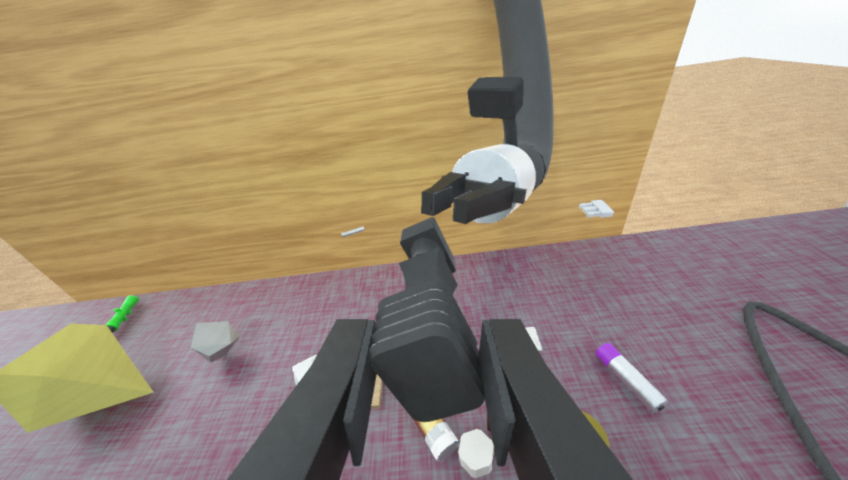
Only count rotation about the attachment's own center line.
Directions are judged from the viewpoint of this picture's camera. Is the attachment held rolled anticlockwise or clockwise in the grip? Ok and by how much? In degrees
anticlockwise, 24.8°
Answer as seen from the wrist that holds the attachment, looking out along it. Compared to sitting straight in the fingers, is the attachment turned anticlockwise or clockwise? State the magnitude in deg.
anticlockwise, 24.8°
